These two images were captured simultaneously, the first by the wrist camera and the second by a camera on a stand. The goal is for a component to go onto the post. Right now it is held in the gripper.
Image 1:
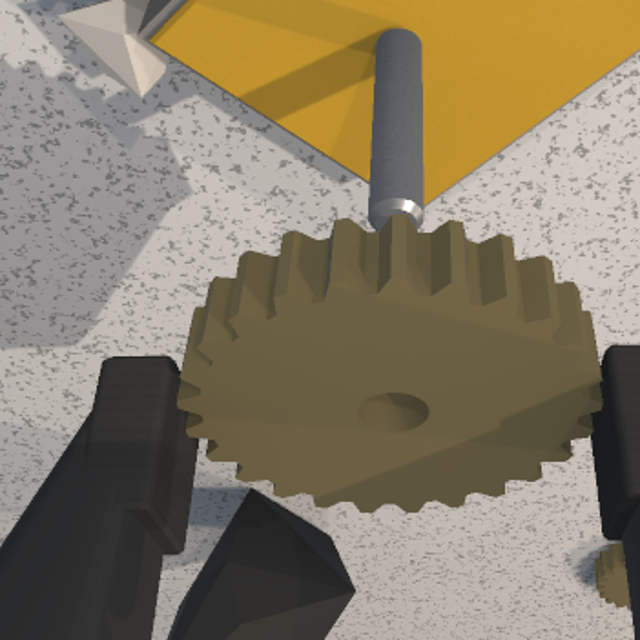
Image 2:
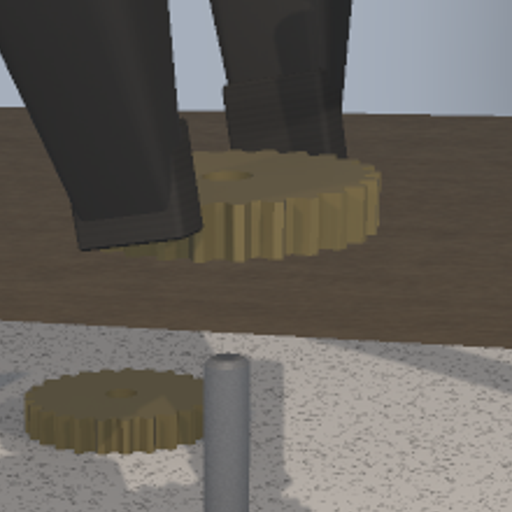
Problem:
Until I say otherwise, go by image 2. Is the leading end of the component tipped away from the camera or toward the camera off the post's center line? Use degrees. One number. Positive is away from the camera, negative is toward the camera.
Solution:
0

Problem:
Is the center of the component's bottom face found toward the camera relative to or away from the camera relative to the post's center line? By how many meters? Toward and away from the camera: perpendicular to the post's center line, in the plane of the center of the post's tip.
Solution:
0.000 m
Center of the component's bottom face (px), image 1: [394, 350]
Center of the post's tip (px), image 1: [395, 223]
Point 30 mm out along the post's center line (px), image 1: [392, 406]
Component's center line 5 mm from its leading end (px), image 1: [393, 384]
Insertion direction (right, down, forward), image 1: [-0.04, -0.66, 0.75]
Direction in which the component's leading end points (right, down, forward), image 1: [-0.04, -0.66, 0.75]
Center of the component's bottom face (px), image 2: [227, 229]
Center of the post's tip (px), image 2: [226, 357]
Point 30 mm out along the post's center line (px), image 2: [227, 181]
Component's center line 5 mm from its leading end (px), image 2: [227, 199]
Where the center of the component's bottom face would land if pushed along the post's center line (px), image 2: [226, 357]
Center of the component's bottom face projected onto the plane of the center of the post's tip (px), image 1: [396, 223]

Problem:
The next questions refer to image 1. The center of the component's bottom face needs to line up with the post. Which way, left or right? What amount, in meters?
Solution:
0.000 m
